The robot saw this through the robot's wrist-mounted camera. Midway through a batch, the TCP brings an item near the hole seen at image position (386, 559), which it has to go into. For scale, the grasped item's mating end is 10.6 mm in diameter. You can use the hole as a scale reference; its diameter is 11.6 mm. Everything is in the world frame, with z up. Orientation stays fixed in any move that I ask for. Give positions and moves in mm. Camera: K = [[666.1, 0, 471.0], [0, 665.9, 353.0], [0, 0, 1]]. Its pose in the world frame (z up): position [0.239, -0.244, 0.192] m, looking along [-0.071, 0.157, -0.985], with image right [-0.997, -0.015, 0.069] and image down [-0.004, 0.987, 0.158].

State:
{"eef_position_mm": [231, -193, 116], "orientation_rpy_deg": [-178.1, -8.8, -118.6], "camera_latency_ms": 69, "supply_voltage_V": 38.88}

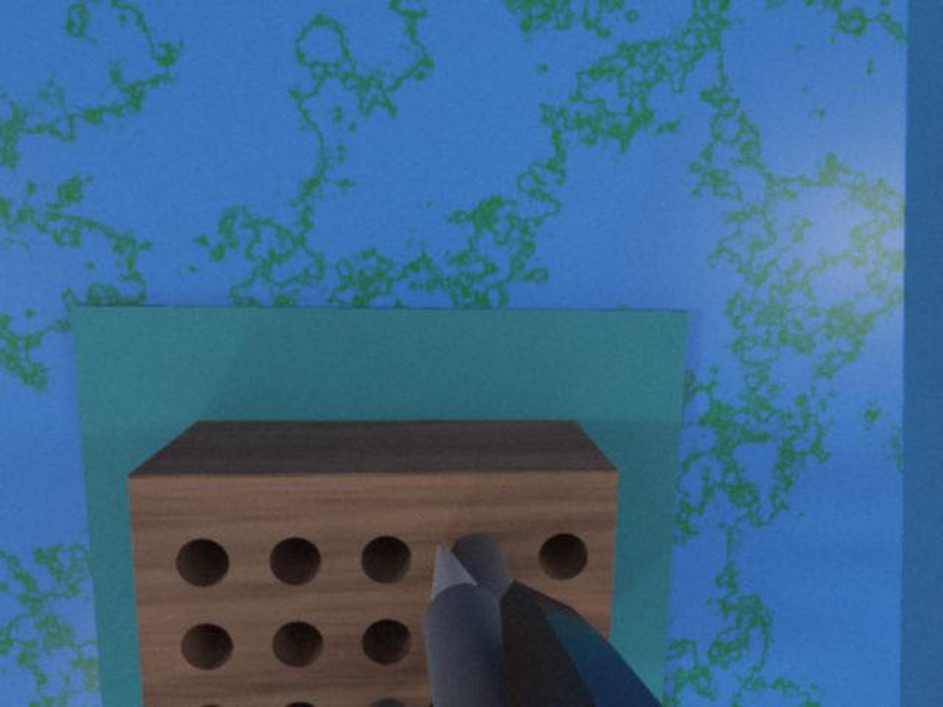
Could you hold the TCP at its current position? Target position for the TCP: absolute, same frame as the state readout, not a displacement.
[231, -193, 116]
